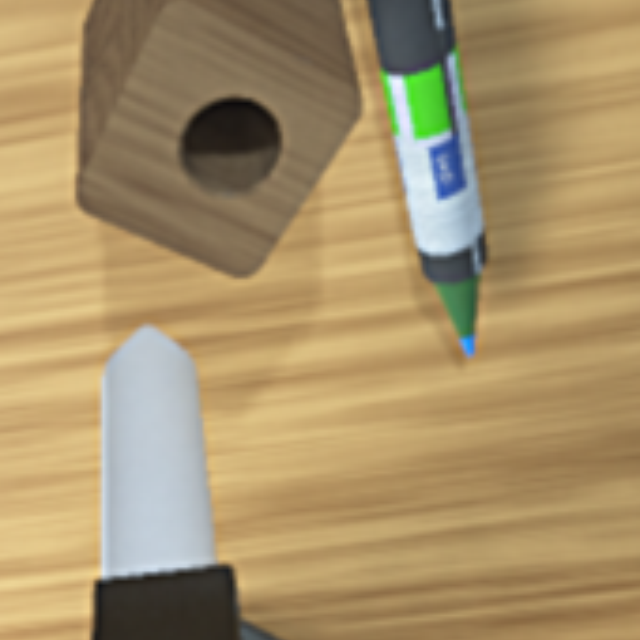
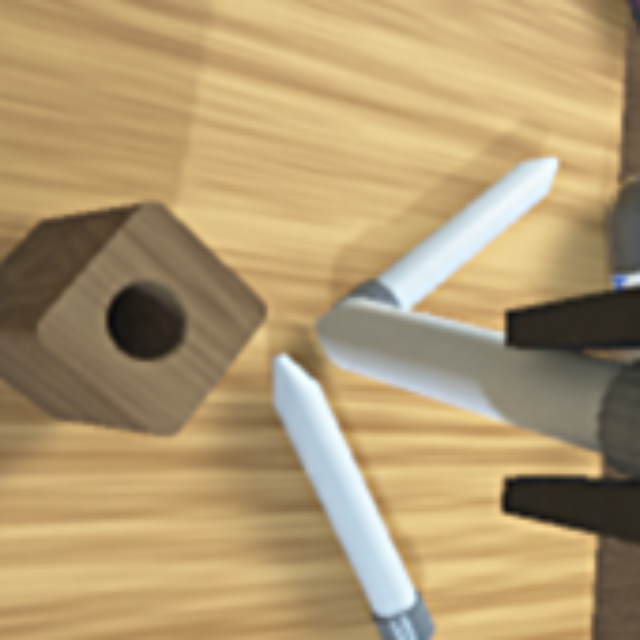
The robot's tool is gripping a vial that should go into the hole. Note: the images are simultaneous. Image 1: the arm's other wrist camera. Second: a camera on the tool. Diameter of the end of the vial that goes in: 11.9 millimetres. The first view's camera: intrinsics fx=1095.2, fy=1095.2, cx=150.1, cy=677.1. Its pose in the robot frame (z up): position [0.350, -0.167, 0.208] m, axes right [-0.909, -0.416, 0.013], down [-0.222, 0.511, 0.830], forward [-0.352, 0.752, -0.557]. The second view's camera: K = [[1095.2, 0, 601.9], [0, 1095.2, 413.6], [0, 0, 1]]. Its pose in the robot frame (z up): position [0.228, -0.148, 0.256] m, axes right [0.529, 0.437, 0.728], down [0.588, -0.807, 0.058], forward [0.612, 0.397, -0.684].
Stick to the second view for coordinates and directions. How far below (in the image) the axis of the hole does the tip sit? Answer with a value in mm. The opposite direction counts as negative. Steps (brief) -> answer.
Tip at [322, 325], hole at [147, 321]
Gap along the axis ≈ 38.7 mm
Pushed straight in, it lands at [213, 324]
Its miss has a component of 2.8 px down in the image
Scale that way ≈ 5.2 px/mm
Offset = 2.8 / 5.2 = 0.5 mm
Answer: 0.5
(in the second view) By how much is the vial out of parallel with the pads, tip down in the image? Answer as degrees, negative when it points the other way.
-11
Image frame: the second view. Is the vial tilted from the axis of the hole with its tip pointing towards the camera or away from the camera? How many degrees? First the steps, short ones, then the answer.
Tip at [322, 325]
50 mm back along its center line: [499, 376]
If it were straight, that would be at [516, 325]
The difference has a component of 14.4 px towards the camera
At about 5.28 px/mm, that's 14.4 / 5.28 = 2.7 mm
Its back end leans asin(2.7 / 50) = 3° that way, so its tip points away from the camera
Answer: away, 3°
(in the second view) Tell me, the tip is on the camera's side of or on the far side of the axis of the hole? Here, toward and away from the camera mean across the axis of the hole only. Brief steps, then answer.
The second view: tip at [322, 325], hole at [147, 321]
The first view: tip at [147, 335], hole at [232, 149]
Let g be the gap along the axis, d the offset away from the second view's camera, and s the offset downward in the second view
s ≈ 0.5 mm
In the second view it looks 28.0 mm out along the axis: 0.41 g + 0.91 d = 28.0
In the first view it looks 20.5 mm out along the axis: 0.51 g + 0.09 d - 0.86 s = 20.5
Solving: g = 38.7 mm, d = 13.3 mm
Answer: far side
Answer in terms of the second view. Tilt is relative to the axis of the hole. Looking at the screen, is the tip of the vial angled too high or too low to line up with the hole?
Too high
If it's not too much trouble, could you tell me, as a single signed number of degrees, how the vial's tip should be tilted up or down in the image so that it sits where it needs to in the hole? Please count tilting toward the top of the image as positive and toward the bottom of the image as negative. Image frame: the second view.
-8°
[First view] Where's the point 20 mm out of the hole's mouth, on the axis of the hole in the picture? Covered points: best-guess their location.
[240, 229]
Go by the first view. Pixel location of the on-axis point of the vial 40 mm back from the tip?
[158, 532]
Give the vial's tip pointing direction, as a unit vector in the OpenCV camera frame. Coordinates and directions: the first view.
[-0.03, -0.74, 0.68]
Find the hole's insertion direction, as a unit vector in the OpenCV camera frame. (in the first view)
[-0.01, -0.83, 0.56]
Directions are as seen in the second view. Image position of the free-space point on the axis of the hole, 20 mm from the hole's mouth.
[197, 321]
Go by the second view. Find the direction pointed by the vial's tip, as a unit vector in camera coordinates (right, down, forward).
[-0.68, -0.20, 0.70]
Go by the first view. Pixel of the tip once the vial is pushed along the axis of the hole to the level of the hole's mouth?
[145, 167]
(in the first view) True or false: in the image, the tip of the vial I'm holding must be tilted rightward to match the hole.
True
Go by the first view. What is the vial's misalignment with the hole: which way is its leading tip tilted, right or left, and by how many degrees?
Left, 2 degrees
